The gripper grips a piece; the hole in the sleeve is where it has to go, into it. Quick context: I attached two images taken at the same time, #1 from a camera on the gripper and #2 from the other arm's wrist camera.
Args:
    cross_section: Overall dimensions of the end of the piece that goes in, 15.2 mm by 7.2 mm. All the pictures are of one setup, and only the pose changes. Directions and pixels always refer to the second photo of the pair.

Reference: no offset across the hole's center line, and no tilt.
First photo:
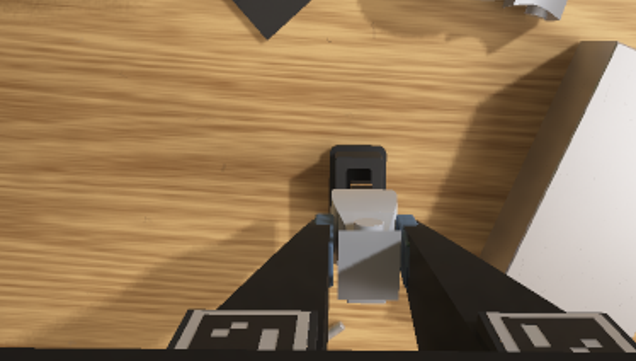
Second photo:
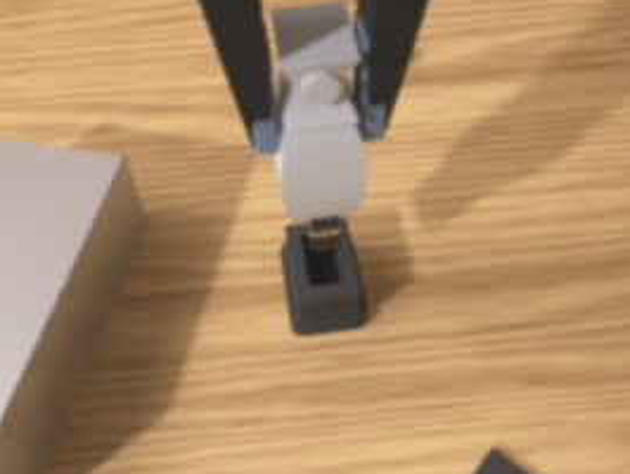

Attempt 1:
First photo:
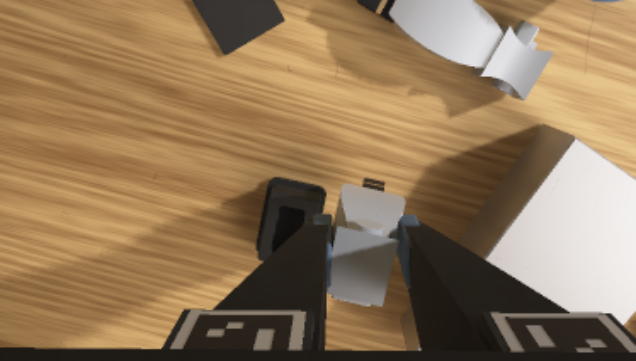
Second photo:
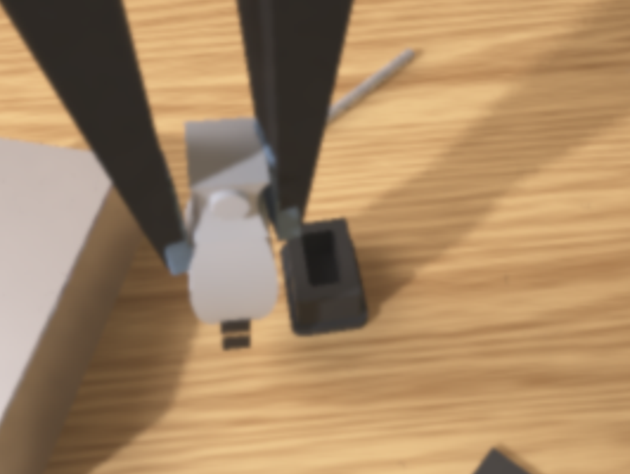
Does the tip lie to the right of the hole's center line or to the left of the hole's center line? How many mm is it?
Left, 25 mm
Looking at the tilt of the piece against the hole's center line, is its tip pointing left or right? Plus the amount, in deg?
Left, 5°
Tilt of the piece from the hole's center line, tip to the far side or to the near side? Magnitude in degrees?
Near side, 2°
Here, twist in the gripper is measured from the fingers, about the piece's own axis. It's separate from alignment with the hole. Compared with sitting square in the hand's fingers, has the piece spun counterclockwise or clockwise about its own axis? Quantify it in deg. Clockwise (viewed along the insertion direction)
Clockwise, 12°
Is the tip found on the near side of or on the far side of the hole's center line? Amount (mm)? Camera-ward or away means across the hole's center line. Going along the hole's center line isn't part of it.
Near side, 17 mm
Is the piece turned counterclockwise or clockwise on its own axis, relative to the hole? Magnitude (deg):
0°
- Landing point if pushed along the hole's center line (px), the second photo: (234, 325)
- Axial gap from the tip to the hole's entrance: 1 mm

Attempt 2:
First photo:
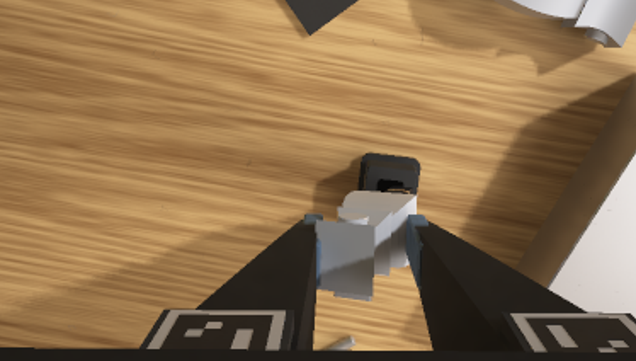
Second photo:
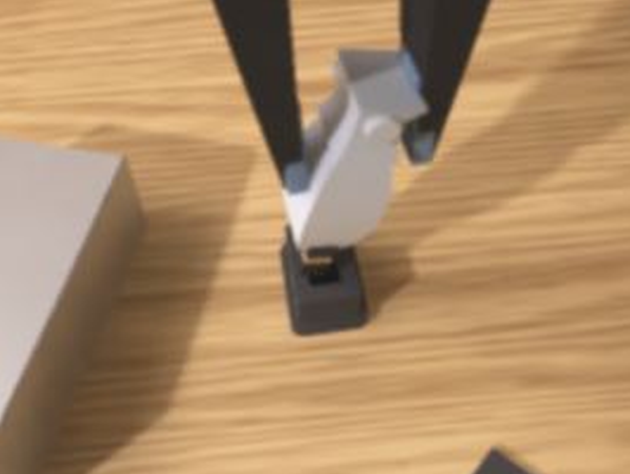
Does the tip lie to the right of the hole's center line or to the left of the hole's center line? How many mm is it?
Left, 5 mm
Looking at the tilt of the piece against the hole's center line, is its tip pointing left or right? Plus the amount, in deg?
Left, 17°
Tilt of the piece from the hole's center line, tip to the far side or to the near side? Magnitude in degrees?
Near side, 1°
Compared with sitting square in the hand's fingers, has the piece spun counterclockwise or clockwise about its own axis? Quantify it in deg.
Clockwise, 1°
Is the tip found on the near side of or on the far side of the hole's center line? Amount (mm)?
Near side, 1 mm
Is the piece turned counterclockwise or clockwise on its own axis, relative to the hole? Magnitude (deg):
Counterclockwise, 6°
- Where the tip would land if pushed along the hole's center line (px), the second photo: (304, 260)
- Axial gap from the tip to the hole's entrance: 3 mm

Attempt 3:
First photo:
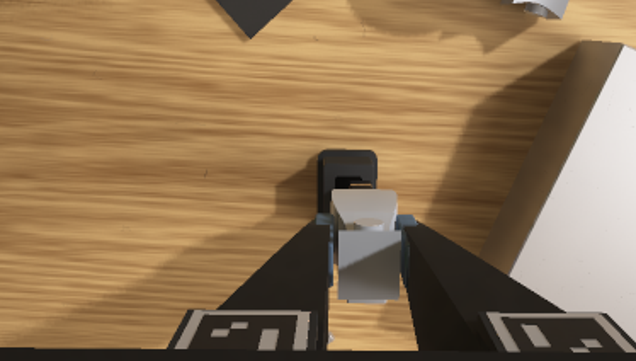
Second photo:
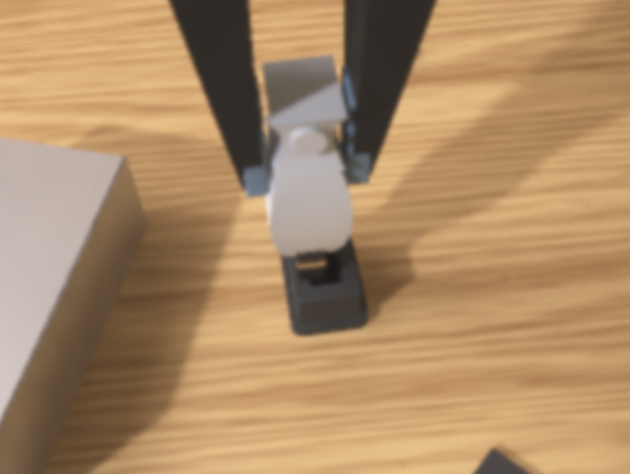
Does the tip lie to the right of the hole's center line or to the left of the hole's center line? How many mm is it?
Left, 4 mm
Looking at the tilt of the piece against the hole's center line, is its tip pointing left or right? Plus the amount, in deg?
Left, 1°
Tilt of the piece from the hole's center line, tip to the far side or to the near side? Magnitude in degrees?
Far side, 2°
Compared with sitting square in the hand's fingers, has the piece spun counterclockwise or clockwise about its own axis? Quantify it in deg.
0°
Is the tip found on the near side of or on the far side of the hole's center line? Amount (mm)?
Near side, 1 mm
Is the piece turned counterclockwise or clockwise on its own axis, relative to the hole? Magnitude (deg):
0°
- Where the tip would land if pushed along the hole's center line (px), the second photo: (307, 259)
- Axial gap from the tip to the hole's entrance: 2 mm
